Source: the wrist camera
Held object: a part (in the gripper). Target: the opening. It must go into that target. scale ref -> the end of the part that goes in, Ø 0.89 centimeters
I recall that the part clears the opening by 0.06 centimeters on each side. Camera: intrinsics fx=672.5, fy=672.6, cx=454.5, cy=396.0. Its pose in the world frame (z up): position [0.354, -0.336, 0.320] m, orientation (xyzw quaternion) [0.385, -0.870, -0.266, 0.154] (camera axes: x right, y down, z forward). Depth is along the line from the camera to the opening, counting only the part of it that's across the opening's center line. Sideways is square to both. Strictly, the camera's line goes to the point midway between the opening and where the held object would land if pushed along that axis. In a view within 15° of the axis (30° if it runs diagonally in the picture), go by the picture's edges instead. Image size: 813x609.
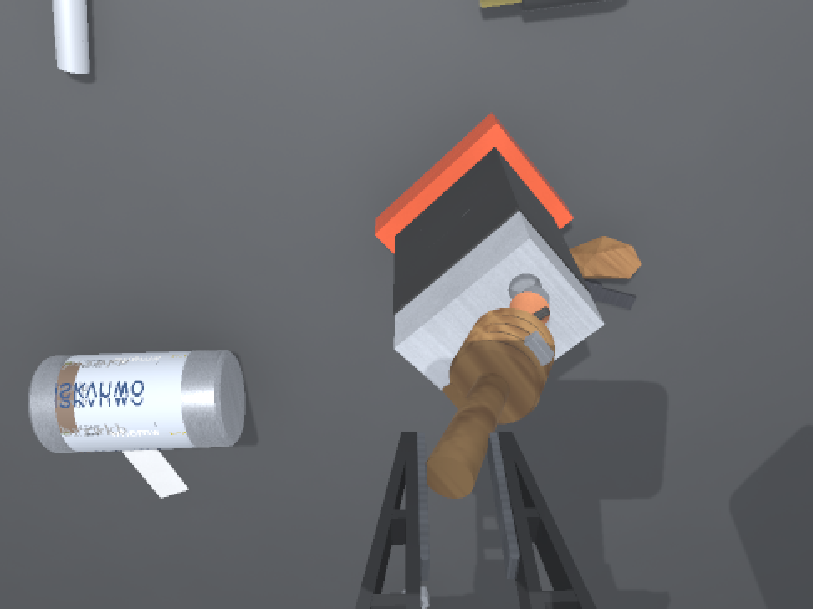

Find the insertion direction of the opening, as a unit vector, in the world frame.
[0.00, 0.00, -1.00]
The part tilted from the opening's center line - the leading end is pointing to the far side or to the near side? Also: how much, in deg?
far side, 8°
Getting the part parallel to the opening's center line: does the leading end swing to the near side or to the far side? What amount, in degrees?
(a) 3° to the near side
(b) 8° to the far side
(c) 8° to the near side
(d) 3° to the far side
c
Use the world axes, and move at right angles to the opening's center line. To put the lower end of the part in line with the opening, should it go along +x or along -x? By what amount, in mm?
+x, 3.2 mm
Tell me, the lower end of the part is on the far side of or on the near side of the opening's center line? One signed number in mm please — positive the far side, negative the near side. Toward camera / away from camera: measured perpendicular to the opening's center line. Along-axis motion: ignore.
2.6
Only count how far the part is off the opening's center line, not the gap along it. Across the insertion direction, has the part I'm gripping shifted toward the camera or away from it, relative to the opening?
It has shifted away from the camera.
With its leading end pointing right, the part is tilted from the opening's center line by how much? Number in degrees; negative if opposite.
20
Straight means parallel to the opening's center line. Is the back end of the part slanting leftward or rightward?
It slants leftward.
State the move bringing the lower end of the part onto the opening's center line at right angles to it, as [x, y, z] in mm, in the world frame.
[3.2, 1.1, 0.0]
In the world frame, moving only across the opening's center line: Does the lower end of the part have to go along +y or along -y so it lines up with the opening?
+y
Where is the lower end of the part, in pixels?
(535, 298)
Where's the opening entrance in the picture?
(524, 289)
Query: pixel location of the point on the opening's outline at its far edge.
(529, 303)
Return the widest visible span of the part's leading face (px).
27 px
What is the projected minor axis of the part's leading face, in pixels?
24 px
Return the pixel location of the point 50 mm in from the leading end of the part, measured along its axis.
(491, 389)
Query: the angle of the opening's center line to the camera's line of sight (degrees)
28°
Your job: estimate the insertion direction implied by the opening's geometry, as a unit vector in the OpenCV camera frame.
[-0.06, -0.58, 0.81]
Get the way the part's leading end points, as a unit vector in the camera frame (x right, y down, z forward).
[0.31, -0.55, 0.78]
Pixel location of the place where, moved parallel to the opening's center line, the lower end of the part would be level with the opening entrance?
(534, 293)
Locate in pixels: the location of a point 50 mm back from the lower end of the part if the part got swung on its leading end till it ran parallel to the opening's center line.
(569, 396)
